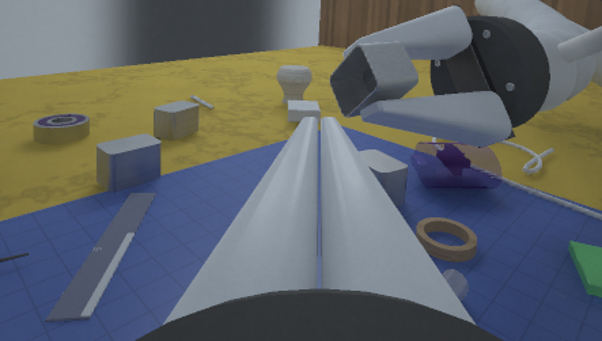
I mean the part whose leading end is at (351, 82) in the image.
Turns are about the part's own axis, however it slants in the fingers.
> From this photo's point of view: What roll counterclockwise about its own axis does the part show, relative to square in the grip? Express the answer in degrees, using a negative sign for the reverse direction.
8

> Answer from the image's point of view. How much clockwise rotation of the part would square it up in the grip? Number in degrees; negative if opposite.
8

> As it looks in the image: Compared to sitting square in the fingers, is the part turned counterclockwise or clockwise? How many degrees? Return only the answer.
8° counterclockwise

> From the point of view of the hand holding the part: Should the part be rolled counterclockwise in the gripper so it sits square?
yes
